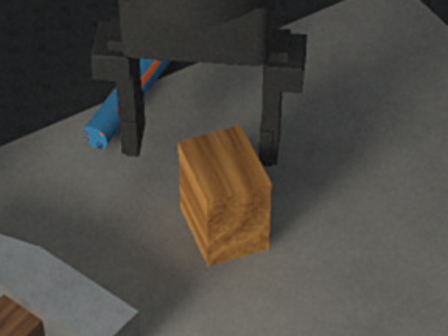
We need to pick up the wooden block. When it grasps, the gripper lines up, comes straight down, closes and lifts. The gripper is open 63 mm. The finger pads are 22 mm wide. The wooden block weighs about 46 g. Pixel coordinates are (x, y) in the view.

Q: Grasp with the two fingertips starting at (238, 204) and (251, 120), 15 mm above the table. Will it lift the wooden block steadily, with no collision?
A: No.
